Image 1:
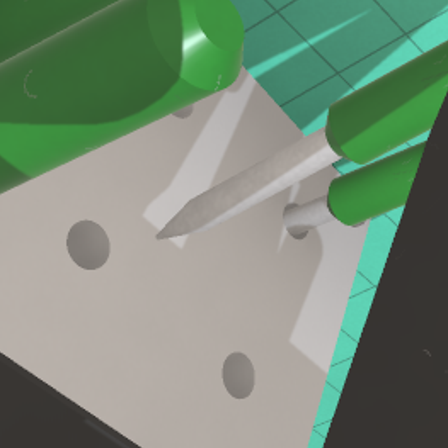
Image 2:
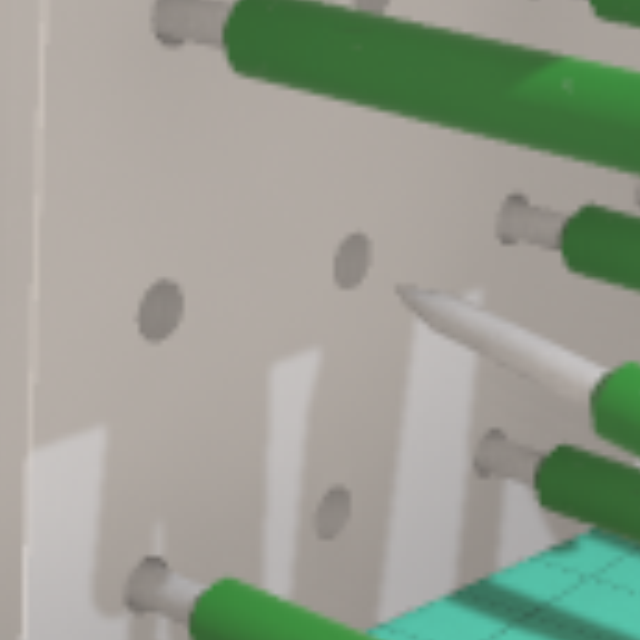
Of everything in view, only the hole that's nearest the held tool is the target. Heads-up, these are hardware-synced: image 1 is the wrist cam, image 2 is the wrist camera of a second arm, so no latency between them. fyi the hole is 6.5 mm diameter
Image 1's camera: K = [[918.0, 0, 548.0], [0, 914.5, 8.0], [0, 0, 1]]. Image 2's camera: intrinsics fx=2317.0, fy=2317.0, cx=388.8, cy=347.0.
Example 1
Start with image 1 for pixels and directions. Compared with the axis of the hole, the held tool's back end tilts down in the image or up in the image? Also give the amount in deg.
Up, 5°
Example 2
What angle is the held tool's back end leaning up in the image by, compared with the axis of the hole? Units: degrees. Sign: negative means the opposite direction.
5
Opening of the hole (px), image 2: (352, 261)
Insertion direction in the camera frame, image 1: [-0.87, 0.39, 0.30]
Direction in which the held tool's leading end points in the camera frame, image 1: [-0.86, 0.47, 0.17]
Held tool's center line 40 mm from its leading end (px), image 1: (422, 93)
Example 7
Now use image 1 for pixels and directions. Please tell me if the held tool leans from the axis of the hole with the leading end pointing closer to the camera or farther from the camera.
Closer
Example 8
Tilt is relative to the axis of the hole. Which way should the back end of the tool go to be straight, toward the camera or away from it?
Toward the camera, by 7°.
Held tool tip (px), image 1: (157, 237)
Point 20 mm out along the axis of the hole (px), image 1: (207, 193)
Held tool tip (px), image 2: (395, 287)
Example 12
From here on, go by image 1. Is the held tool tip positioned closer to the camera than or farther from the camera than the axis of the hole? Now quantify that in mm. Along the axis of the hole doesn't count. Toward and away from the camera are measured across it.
Farther, 2 mm
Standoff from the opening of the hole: 9 mm
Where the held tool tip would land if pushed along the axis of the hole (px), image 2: (333, 268)
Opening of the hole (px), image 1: (88, 244)
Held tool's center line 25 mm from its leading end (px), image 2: (582, 382)
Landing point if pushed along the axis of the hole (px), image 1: (107, 258)
